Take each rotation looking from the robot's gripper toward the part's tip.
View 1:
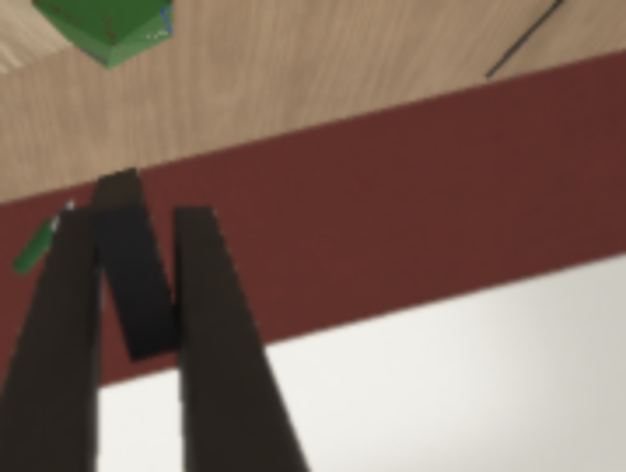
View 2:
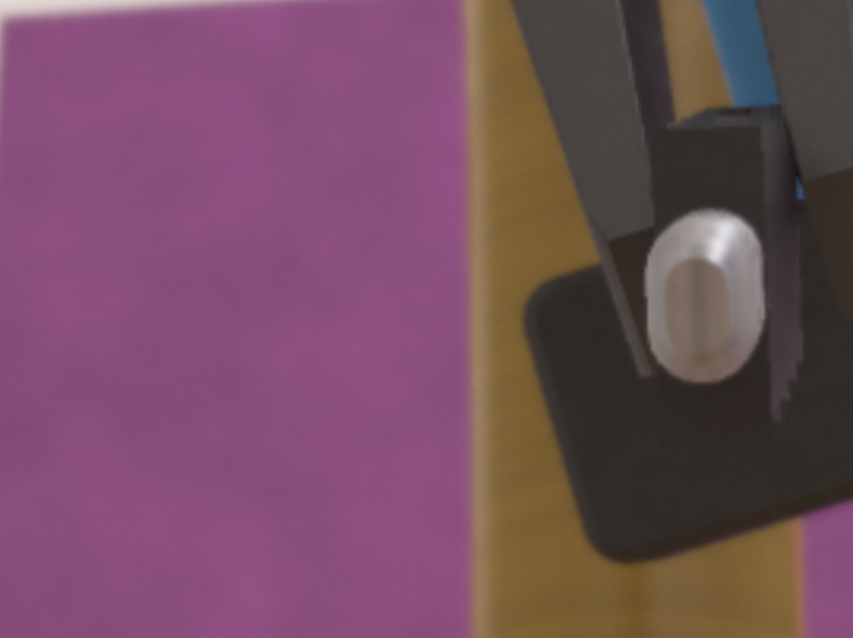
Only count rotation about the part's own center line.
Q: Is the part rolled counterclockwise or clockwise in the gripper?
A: counterclockwise
